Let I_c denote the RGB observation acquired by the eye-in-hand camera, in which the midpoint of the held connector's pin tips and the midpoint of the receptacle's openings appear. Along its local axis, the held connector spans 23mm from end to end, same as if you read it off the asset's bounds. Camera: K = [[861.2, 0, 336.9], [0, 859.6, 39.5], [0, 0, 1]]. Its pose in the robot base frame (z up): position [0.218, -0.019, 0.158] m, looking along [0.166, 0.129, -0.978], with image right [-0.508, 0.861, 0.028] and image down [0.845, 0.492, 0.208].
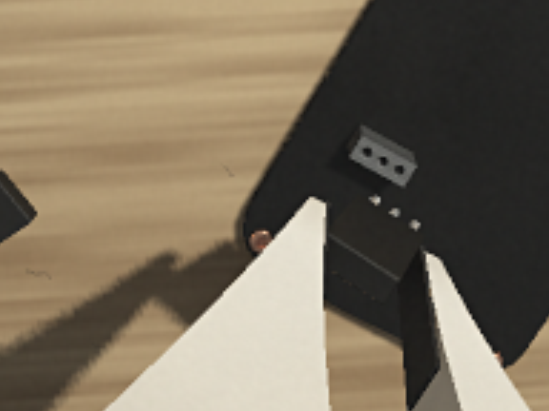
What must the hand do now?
Swing the held connector's rear end 17° right and 8° farther from the camera, pivoting on its tip. Twist it 3° clockwise, as seen from its rear end. Move the held connector 1 mm farther from the camera. Then guide it straight in.
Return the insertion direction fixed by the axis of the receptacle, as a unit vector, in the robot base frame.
[0.00, 0.00, -1.00]
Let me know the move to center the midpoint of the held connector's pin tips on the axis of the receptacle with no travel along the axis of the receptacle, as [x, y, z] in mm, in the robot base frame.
[0.9, 0.7, 0.0]
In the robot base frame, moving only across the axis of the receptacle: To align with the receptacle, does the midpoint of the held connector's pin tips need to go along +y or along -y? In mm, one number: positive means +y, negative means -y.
+1
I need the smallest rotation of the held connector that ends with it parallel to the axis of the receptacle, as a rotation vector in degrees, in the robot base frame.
[-18, -6, 0]
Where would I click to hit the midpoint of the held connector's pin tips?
[395, 212]
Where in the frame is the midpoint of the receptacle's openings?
[383, 161]
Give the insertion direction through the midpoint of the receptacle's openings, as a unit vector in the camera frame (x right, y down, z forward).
[-0.03, -0.21, 0.98]
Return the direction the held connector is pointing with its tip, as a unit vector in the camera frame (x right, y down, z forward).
[0.29, -0.14, 0.95]
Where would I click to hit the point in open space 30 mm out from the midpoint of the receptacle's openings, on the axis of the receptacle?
[398, 230]
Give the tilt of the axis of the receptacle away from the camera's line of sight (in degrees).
21
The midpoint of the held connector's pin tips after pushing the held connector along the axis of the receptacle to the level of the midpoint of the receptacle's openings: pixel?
[382, 155]
